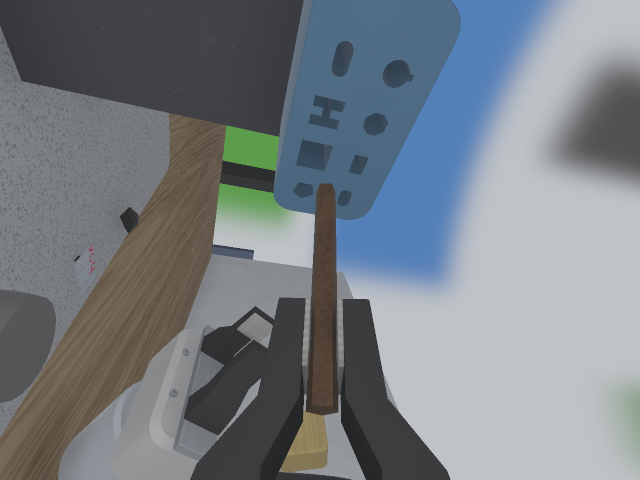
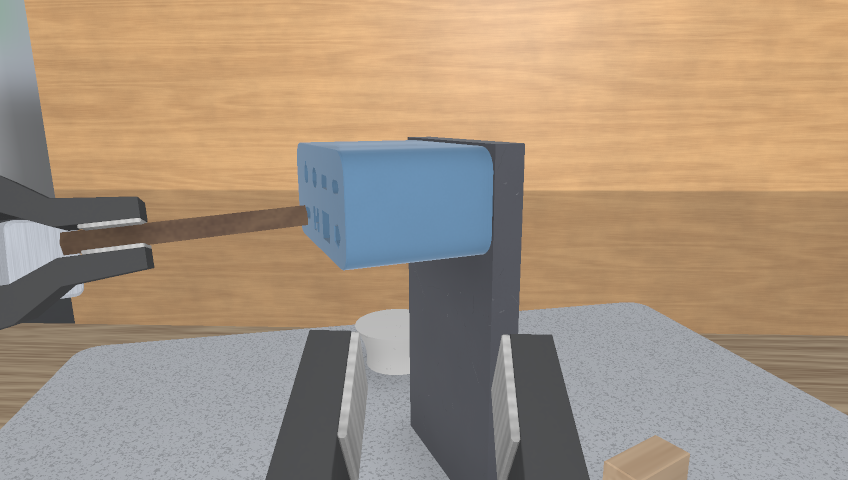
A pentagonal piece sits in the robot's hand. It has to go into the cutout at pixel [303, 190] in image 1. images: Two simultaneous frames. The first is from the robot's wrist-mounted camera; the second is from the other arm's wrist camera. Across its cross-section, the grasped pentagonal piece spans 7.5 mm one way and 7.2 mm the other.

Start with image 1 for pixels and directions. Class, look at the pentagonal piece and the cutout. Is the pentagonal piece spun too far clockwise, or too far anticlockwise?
anticlockwise

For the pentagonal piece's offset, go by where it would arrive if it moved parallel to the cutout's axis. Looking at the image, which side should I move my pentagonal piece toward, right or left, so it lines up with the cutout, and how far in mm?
Left, 8.9 mm

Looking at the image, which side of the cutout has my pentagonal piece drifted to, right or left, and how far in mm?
Right, 8.9 mm

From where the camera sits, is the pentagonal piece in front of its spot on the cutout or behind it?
in front

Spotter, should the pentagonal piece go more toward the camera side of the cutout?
No

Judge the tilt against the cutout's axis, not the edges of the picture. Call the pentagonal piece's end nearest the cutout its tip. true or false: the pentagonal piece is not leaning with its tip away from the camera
false

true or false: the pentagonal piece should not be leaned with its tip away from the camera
true

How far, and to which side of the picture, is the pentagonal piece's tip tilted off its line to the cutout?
2.5° to the right

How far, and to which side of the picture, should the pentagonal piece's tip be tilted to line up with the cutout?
2.5° to the left

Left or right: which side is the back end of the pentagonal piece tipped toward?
Left
